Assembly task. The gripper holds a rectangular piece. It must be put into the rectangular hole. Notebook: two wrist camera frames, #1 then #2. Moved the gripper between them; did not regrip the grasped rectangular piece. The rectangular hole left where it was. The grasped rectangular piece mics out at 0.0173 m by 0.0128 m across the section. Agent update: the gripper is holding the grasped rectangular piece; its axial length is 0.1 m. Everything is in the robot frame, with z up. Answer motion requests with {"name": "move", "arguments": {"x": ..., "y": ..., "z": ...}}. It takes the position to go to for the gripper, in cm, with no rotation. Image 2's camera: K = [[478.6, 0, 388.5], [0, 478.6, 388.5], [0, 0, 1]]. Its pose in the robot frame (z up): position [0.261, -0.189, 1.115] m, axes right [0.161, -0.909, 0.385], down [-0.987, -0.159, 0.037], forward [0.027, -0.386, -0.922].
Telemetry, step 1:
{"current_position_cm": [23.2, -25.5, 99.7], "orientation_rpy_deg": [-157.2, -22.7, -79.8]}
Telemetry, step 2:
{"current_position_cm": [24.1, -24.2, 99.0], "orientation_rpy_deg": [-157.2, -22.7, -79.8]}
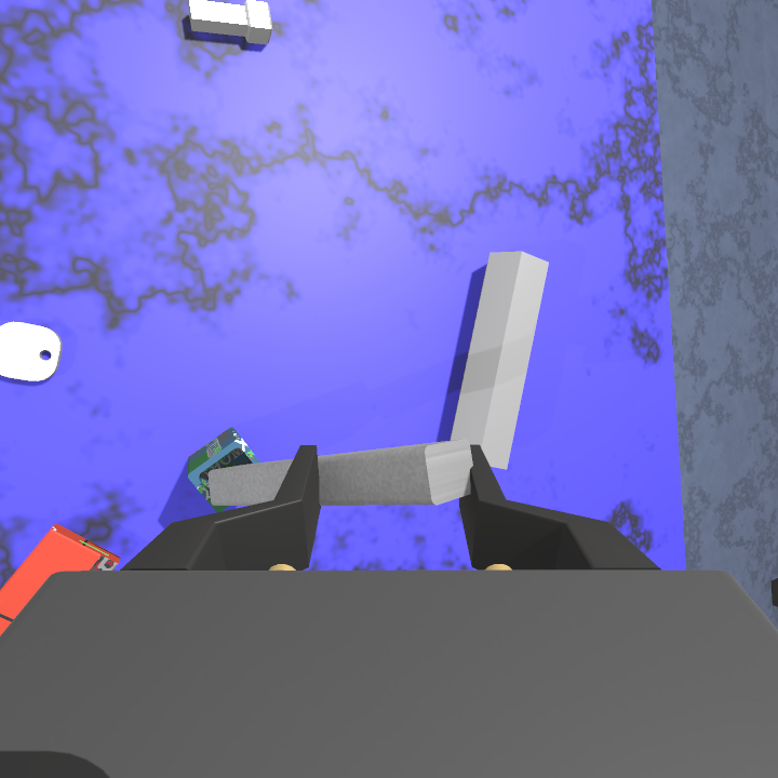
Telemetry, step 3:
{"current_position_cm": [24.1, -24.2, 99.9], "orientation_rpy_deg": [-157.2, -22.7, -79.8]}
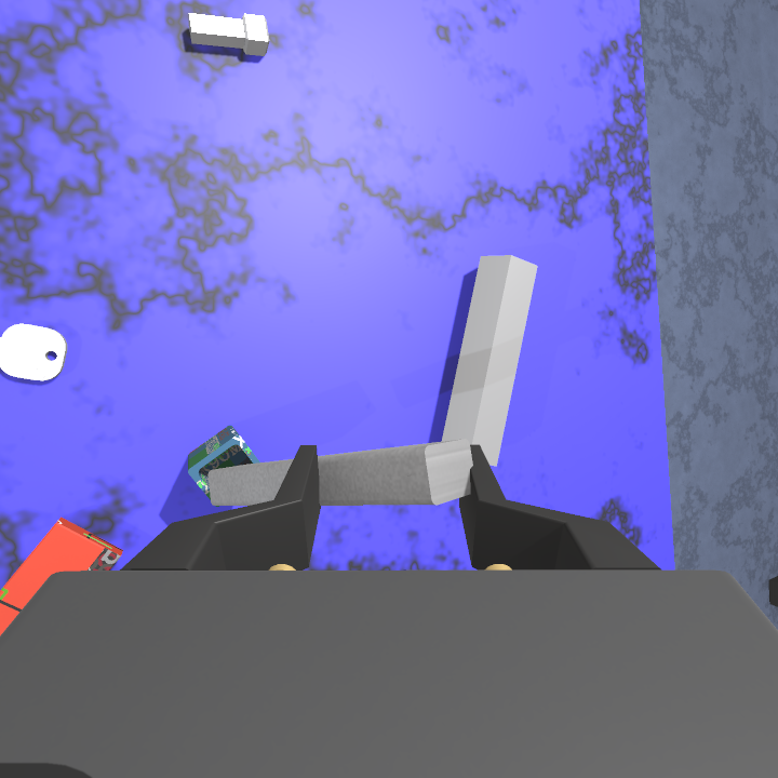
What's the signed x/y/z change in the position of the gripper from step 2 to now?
[0.0, 0.0, 0.9]
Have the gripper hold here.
{"name": "move", "arguments": {"x": 24.1, "y": -24.2, "z": 99.9}}
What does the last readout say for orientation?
[-157.2, -22.7, -79.8]
